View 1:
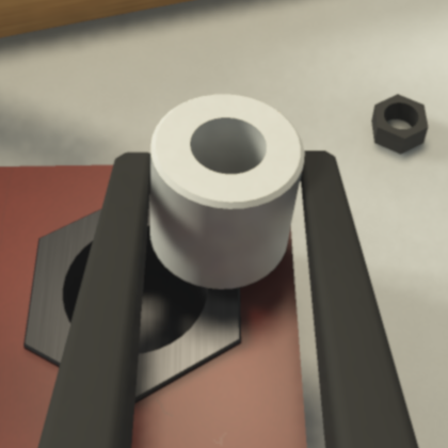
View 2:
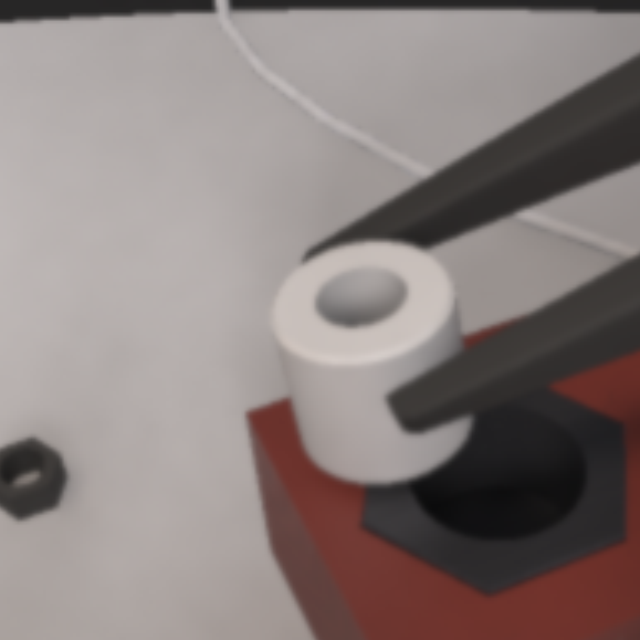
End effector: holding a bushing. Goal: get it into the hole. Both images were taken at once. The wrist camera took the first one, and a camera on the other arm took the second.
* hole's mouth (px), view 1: (135, 286)
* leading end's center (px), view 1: (219, 230)
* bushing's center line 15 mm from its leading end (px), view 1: (225, 178)
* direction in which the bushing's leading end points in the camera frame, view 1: [-0.10, 0.67, 0.73]
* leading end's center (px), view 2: (386, 418)
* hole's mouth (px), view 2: (497, 470)
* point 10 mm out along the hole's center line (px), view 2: (498, 422)
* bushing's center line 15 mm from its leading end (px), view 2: (370, 342)
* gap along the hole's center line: 1 mm
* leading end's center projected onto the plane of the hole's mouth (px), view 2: (387, 425)
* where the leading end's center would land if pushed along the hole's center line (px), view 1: (219, 234)
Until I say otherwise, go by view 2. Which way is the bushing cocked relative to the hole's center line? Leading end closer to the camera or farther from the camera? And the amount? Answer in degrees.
2° closer
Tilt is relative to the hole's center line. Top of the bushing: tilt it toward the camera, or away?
Toward
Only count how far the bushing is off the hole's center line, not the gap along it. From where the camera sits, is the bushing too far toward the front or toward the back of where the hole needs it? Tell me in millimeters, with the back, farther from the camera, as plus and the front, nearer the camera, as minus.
+9 mm
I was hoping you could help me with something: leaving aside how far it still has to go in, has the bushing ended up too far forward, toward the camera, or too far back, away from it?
back
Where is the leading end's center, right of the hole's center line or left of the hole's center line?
left
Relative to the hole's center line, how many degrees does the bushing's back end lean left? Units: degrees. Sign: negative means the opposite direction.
6
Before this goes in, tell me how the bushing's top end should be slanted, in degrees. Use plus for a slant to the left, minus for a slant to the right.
-6°
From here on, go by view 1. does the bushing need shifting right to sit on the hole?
no
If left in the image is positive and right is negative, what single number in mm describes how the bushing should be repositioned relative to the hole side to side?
+16 mm
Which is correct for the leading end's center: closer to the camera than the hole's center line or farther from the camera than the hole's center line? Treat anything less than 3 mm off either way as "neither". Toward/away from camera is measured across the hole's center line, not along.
farther
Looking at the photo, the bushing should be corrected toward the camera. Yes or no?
Yes
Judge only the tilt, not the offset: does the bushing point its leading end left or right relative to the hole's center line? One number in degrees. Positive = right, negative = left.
-5
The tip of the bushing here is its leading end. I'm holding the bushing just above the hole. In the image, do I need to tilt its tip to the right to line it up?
Yes
